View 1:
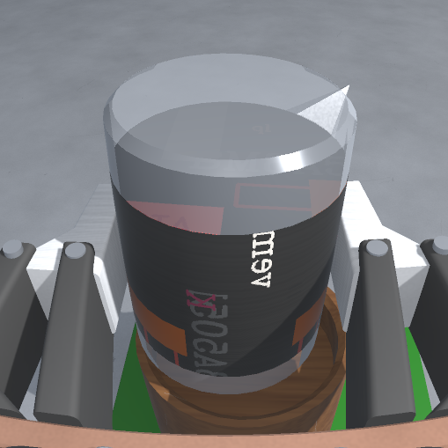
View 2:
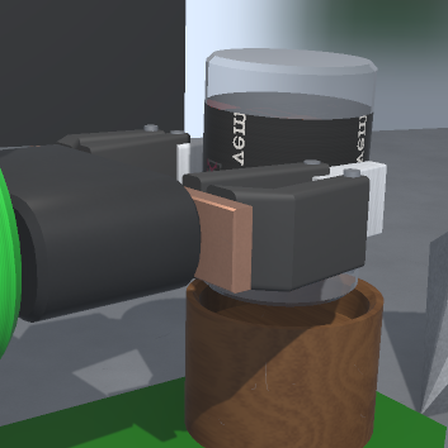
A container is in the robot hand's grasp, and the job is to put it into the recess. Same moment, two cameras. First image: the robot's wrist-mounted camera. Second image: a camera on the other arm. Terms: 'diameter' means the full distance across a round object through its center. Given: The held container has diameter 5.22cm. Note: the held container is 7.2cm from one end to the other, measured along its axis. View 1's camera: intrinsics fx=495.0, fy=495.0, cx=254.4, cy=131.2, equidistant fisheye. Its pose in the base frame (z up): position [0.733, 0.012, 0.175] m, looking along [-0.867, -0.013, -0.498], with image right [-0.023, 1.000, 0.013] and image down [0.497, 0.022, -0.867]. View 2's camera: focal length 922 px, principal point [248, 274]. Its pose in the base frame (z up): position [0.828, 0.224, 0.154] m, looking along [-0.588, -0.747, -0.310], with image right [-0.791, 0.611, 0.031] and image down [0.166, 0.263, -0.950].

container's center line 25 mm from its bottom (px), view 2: [282, 206]
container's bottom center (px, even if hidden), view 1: [227, 321]
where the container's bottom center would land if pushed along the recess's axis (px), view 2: [277, 288]
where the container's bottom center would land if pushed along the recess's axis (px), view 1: [227, 327]
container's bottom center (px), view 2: [277, 279]
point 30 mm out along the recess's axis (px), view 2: [288, 203]
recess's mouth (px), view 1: [244, 331]
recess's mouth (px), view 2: [284, 293]

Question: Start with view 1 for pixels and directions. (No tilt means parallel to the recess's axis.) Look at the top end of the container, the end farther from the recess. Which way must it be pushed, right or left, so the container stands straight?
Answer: Left

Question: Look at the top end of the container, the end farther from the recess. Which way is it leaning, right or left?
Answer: Right
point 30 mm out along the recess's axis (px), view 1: [244, 260]
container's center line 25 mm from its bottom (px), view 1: [228, 261]

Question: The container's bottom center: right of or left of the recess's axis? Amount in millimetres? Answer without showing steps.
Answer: 5 mm left

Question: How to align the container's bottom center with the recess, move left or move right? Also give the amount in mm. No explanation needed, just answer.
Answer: 5 mm right

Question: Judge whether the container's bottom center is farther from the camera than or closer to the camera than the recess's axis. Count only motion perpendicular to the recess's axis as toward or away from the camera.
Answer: farther
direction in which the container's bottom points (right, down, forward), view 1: [-0.04, 0.87, 0.50]

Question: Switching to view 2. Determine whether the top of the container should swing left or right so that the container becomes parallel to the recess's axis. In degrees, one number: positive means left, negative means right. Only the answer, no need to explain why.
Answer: 1

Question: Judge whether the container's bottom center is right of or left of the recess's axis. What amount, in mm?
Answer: 2 mm left
